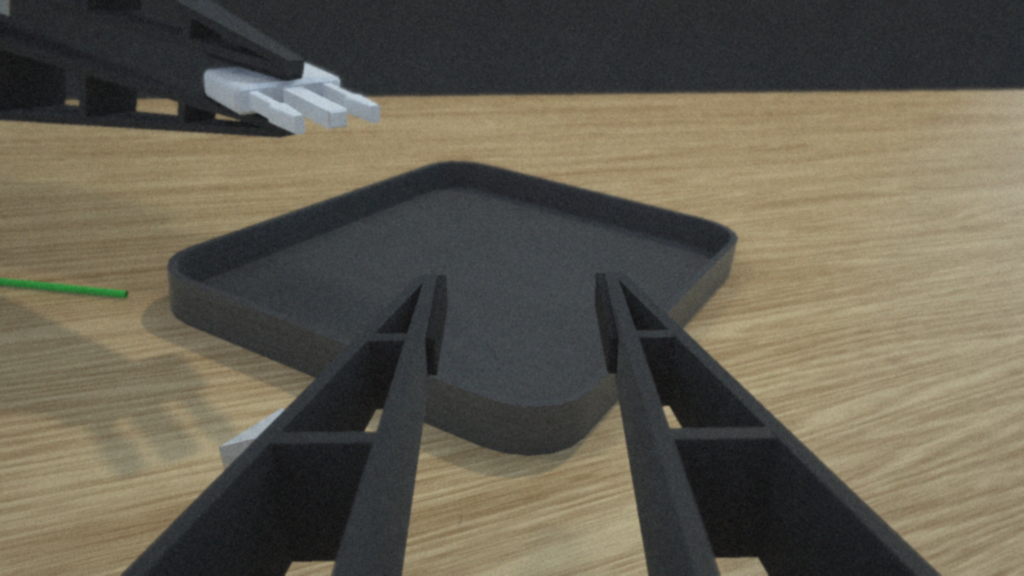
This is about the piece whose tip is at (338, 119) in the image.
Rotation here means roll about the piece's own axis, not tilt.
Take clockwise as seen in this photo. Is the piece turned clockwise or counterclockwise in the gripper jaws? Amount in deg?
9° counterclockwise
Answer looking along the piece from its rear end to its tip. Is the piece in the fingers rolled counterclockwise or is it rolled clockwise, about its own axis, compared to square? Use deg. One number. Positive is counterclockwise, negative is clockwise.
-9
